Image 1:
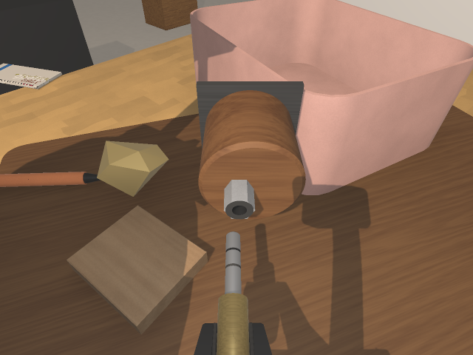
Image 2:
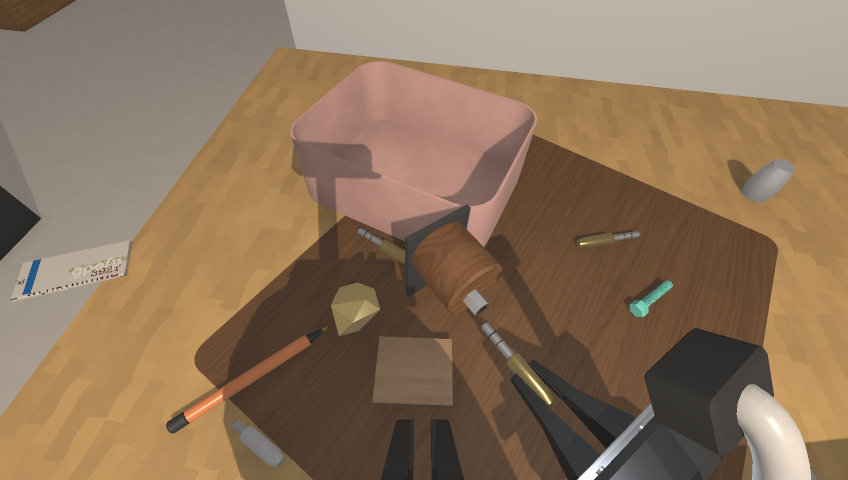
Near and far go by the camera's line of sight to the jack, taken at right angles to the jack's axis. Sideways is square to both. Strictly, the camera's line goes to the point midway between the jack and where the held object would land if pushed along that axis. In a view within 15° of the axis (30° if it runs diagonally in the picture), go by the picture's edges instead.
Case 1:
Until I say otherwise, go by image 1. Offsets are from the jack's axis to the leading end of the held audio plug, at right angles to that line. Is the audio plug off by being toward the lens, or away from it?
Away from the lens, 8 mm.
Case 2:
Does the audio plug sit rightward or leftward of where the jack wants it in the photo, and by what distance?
Leftward, 3 mm
